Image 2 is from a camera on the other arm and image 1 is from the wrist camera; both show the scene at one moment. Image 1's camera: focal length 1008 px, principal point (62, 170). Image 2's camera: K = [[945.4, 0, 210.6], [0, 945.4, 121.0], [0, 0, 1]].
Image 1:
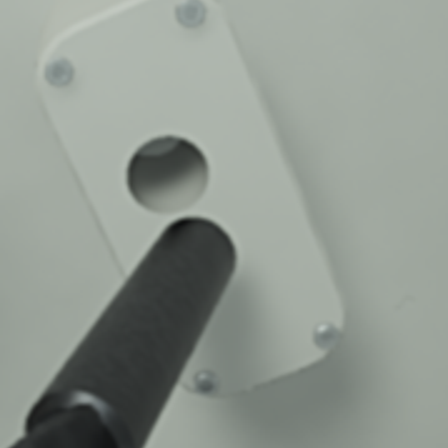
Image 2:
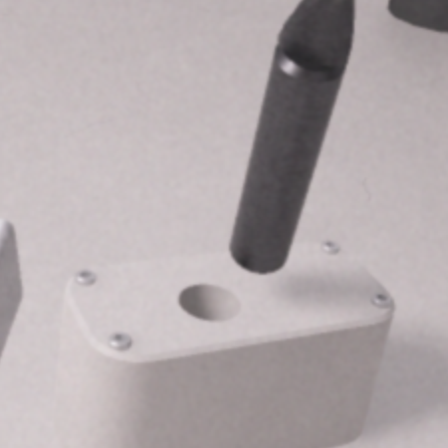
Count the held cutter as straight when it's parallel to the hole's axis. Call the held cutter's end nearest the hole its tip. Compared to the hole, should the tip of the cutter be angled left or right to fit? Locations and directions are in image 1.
Left.
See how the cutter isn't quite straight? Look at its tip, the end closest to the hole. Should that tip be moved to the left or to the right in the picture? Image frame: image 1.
Left
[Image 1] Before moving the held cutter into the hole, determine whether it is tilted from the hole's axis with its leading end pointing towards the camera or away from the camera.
Away
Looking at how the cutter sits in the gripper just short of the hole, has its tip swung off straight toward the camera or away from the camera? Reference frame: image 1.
Its tip has swung 6.9° away from the camera.
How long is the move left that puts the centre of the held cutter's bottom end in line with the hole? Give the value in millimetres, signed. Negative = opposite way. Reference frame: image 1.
1.0
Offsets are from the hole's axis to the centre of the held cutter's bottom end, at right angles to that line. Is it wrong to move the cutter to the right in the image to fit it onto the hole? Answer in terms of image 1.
Yes
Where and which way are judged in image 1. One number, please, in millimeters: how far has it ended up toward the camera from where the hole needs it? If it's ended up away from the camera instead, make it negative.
-9.7 mm
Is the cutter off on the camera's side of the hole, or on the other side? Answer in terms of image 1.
the other side
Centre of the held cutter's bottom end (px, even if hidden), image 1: (198, 251)
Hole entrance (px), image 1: (167, 175)
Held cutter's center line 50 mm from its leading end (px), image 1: (95, 415)
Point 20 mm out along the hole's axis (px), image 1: (181, 220)
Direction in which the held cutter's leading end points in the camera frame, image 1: [0.35, -0.30, 0.89]
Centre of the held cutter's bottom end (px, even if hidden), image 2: (257, 253)
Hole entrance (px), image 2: (209, 302)
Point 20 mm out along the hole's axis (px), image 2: (223, 221)
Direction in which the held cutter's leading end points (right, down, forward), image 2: [-0.13, 0.71, 0.69]
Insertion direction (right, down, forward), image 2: [-0.14, 0.91, 0.40]
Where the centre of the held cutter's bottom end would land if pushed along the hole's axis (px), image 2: (249, 296)
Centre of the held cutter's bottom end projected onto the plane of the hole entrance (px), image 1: (189, 225)
